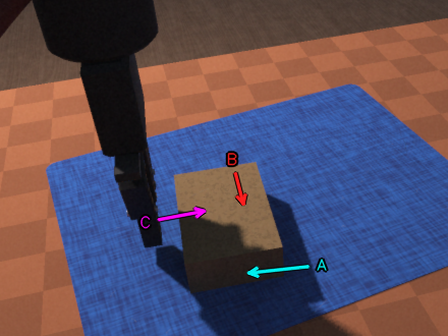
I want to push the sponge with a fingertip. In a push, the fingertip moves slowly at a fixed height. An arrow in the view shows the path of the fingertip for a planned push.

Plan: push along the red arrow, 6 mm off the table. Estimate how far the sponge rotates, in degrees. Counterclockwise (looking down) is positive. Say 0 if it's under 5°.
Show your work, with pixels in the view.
The push goes from [235, 173] to [243, 203].
In the view, it goes mostly down.
The center of mass is at [225, 222]. Projected to the push's height, it's at [226, 230].
The push's line passes right of the center of mass.
Pushing down, right of the center of mass, turns it clockwise.
Answer: -8
